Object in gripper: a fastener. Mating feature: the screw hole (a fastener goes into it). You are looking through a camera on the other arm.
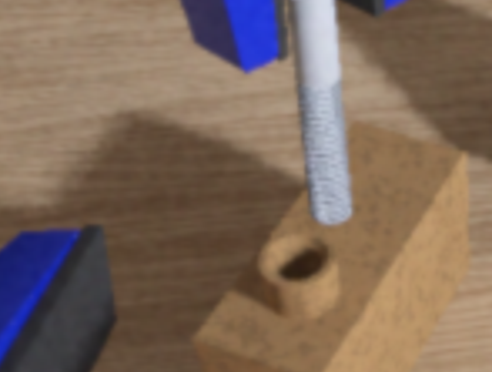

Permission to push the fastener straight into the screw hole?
Not yet. Tilt the fastener's upper end 9° toward the camera, pivoting on its leading end. Move the fastener 7 mm left and 2 mm toward the camera. Then slide it straight in.
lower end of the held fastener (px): (331, 212)
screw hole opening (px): (297, 257)
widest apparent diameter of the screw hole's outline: 47 px
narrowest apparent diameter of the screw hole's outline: 34 px
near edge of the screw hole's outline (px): (299, 274)
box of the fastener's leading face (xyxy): [310, 200, 351, 224]
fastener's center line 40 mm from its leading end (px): (311, 20)
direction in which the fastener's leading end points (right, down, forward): [0.02, 0.84, 0.55]
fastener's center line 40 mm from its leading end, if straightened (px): (309, 42)
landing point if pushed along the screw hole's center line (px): (335, 244)
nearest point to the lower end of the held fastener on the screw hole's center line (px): (292, 224)
